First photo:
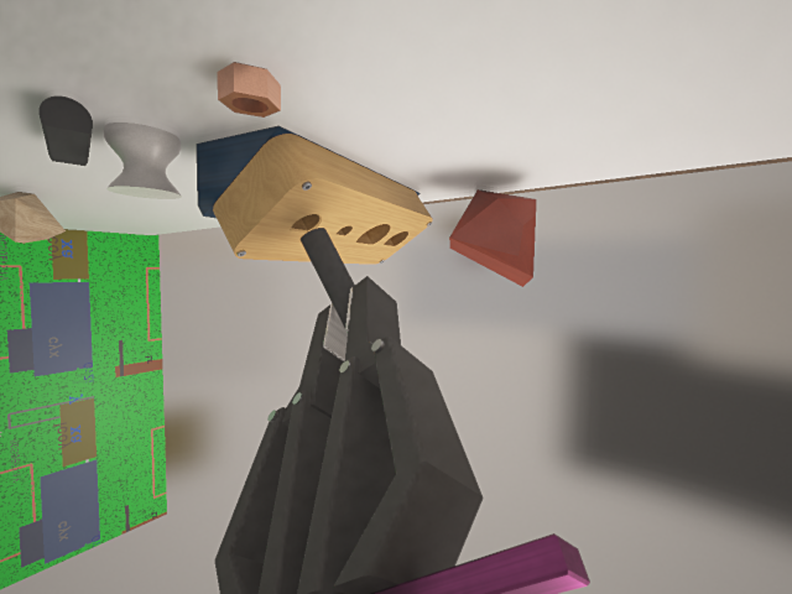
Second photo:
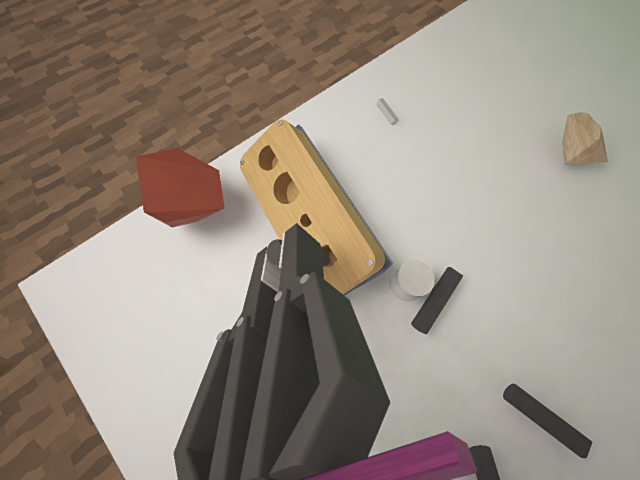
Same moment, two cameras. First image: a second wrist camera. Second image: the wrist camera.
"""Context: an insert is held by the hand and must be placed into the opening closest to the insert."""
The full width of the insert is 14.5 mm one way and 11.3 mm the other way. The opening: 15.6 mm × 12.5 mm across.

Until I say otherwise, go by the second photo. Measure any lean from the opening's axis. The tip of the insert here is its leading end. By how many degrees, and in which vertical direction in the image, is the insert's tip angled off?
4° down
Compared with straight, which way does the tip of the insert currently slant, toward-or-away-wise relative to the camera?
Away from the camera
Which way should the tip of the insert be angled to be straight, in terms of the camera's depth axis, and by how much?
Toward the camera, 2°
